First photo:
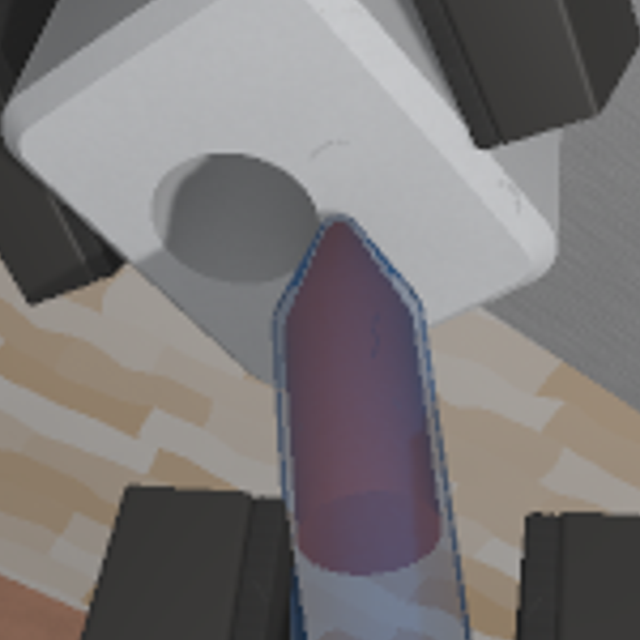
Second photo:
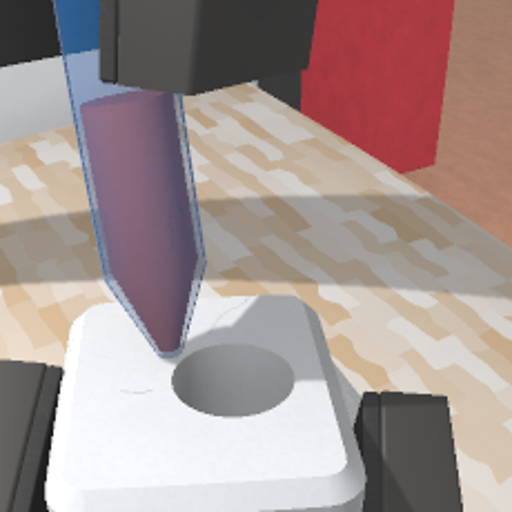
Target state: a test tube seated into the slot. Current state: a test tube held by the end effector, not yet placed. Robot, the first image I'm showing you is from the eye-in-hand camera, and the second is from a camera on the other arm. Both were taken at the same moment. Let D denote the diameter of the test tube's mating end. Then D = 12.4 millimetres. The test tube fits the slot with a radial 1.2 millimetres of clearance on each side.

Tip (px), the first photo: x=338, y=227
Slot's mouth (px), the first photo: x=234, y=220
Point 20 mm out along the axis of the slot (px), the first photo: x=192, y=385
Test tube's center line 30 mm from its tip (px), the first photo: x=367, y=510
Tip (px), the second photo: x=170, y=353
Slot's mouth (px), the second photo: x=233, y=378
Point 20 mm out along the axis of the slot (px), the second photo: x=231, y=227
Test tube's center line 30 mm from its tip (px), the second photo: x=128, y=115
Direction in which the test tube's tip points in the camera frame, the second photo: [0.12, 0.89, 0.45]
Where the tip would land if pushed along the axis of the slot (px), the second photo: x=170, y=356
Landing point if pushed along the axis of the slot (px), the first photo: x=339, y=223
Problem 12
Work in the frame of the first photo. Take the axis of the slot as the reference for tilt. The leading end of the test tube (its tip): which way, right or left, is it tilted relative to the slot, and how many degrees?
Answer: Left, 11°
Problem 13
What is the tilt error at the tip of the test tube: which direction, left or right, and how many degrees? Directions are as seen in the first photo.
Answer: Left, 11°
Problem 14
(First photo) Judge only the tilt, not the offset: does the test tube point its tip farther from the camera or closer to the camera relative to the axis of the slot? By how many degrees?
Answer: Closer, 1°
